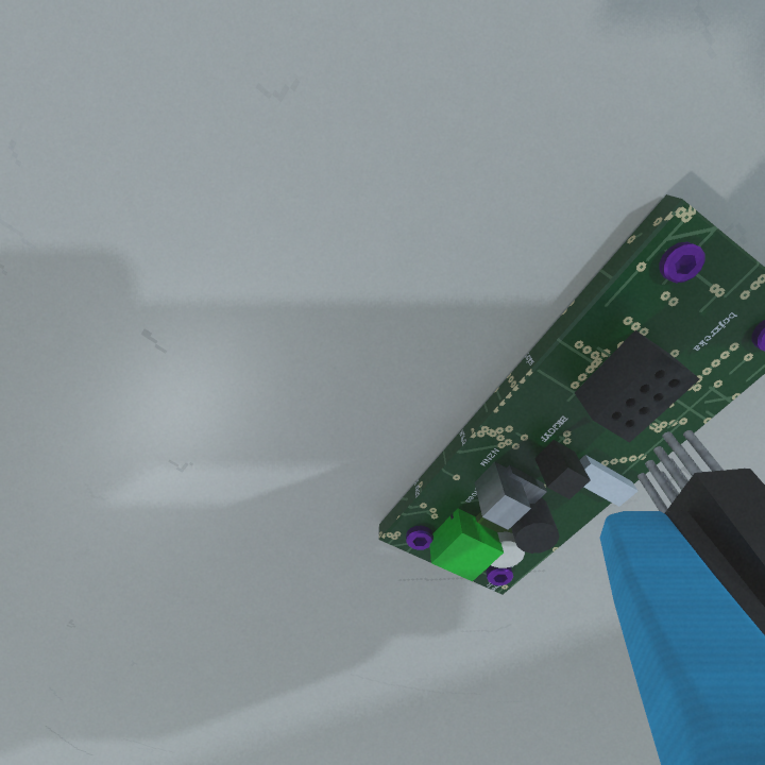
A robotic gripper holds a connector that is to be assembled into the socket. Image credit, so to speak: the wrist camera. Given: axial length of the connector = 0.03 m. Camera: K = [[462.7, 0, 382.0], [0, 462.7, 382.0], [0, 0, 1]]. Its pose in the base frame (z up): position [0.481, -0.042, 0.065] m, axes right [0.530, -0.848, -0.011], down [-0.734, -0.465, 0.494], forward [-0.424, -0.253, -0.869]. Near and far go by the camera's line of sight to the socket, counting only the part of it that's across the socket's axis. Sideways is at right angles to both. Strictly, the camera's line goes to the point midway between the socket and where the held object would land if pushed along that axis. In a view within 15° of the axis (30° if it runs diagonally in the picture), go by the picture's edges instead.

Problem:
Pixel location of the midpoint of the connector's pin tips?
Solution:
[663, 455]
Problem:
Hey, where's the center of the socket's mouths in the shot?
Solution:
[645, 400]
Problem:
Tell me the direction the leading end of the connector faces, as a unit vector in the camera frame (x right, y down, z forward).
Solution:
[-0.11, -0.66, 0.74]
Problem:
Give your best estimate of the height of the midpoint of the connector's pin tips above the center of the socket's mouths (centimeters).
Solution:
0.9
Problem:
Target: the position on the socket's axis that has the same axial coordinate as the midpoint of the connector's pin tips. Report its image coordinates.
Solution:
[680, 439]
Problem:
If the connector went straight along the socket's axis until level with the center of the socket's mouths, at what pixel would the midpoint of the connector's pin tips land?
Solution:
[630, 414]
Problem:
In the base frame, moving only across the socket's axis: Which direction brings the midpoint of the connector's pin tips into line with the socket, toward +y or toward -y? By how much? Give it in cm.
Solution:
0.0 cm
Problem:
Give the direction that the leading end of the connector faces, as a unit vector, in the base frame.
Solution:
[0.11, 0.22, -0.97]
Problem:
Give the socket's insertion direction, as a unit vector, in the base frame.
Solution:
[0.00, 0.00, -1.00]
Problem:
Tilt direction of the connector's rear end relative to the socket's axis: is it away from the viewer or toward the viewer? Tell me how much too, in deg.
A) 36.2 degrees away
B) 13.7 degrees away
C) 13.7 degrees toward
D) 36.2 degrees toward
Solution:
B
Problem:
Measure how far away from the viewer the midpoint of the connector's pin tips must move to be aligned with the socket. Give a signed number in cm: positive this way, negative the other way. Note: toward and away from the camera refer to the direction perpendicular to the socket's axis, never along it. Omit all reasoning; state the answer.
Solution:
-0.1
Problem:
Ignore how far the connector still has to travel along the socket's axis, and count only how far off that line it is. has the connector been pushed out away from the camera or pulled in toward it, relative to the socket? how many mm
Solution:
pushed out away from the camera, 1 mm
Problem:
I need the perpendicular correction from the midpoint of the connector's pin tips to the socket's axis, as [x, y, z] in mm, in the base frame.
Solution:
[2.7, 0.1, 0.0]
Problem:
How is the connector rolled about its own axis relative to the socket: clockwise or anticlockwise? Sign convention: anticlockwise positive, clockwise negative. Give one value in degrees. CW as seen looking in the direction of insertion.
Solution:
32.0
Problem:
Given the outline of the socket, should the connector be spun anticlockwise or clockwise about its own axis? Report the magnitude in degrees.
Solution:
32.0 degrees clockwise
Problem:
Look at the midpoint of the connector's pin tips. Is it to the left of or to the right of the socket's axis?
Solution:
Left
